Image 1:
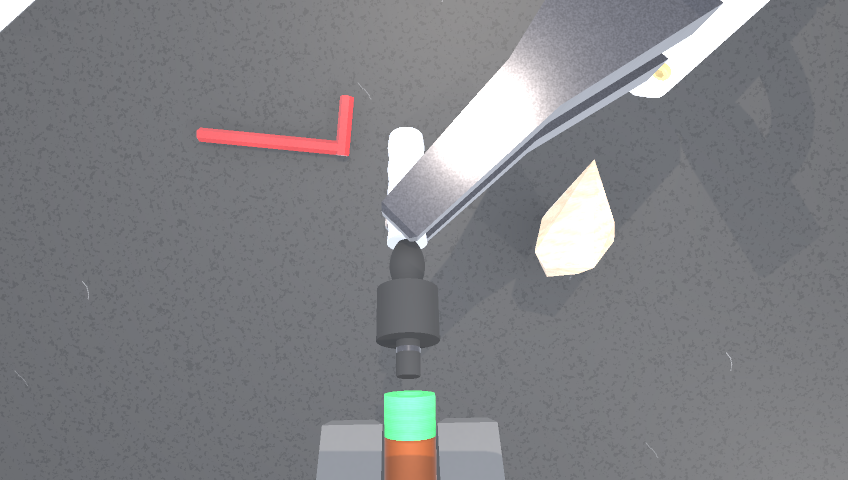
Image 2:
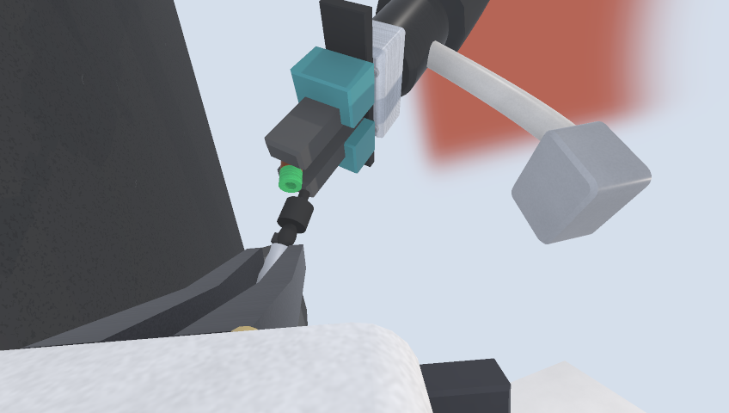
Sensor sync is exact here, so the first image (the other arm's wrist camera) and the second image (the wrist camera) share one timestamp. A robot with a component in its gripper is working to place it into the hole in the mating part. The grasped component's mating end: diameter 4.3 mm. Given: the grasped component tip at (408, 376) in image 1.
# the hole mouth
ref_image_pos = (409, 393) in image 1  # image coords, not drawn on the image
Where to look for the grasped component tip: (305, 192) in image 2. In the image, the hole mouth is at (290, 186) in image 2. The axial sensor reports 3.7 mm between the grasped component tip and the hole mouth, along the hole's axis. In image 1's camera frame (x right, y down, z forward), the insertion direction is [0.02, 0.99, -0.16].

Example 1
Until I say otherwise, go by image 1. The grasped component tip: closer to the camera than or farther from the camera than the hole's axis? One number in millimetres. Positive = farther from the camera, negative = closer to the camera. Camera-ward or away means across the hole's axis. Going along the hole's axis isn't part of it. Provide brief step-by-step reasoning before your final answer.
Image 1: tip at (408, 376), hole at (409, 393)
Image 2: tip at (305, 192), hole at (290, 186)
Let g be the gap along the axis, d the offset away from image 1's camera, and s the offset to the right in image 1
s ≈ -0.2 mm
In image 1 it looks 2.9 mm out along the axis: 0.99 g + 0.13 d = 2.9
In image 2 it looks 6.2 mm across the axis (right is positive): -0.96 d - 0.27 s = 6.2
Solving: g = 3.8 mm, d = -6.4 mm
Final answer: -6.4
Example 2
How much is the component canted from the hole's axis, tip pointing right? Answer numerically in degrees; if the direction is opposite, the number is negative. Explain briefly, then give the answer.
Tip at (408, 376)
50 mm back along its center line: (406, 144)
If it were straight, that would be at (405, 106)
The difference has a component of 0.4 px right
At about 4.89 px/mm, that's 0.4 / 4.89 = 0.1 mm
Its rear end leans asin(0.1 / 50) = 0° that way
Final answer: 0
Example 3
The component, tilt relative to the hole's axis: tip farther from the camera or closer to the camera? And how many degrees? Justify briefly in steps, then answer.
If it were straight, the component would be seen about 84° from end-on
It's seen about 102° from end-on
Its rear end leans 102 - 84 = 18° farther from the camera, so its tip points closer to the camera
Final answer: 18° closer
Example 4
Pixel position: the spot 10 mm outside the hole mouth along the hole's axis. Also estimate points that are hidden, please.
(409, 339)
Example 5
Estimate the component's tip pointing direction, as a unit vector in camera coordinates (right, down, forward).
[0.02, 0.89, -0.45]
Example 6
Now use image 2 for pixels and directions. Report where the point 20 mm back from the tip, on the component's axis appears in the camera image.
(287, 234)
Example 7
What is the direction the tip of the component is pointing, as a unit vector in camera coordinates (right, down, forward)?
[0.23, -0.82, 0.53]
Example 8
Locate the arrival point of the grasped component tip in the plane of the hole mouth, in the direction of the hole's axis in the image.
(305, 185)
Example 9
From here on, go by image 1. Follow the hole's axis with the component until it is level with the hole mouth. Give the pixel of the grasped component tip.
(408, 398)
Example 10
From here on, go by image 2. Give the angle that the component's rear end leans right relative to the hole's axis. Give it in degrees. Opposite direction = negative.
-17
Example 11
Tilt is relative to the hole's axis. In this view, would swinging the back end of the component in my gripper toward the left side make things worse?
Yes
